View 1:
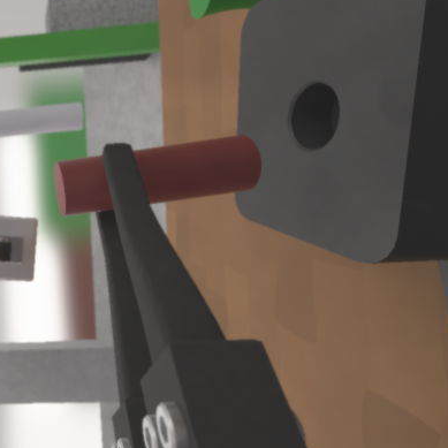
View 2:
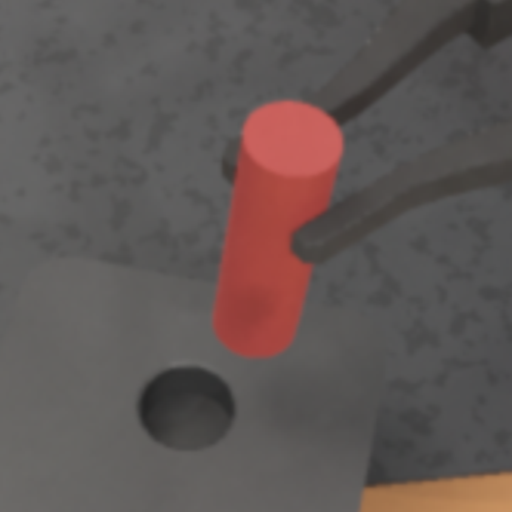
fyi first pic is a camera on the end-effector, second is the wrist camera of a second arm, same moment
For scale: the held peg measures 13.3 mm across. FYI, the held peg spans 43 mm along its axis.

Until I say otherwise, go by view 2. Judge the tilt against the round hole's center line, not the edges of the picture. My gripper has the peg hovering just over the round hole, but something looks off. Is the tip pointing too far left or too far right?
Too far left.
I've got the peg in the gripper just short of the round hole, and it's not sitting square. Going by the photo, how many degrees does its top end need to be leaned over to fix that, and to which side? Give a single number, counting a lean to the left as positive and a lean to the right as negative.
5°
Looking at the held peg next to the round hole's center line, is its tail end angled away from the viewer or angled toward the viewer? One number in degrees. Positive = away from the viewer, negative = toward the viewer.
3
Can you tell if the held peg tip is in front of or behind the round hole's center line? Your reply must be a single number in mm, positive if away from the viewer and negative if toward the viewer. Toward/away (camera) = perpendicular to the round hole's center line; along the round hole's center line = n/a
4.9
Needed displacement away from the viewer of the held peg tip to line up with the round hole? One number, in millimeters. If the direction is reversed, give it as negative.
-4.9
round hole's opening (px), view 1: [311, 117]
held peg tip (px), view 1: [242, 163]
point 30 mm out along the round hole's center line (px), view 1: [184, 126]
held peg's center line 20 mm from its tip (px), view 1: [157, 175]
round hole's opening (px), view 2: [187, 404]
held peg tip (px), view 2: [254, 322]
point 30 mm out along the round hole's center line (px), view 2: [186, 311]
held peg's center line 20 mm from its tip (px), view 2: [270, 245]
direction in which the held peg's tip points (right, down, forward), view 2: [-0.10, 0.56, 0.82]
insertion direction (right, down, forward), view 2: [-0.02, 0.52, 0.85]
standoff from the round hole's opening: 19.3 mm
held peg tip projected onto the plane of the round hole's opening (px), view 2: [250, 381]
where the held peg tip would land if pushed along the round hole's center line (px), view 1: [329, 157]
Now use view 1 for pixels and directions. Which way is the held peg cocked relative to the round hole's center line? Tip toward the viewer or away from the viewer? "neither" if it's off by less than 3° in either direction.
away
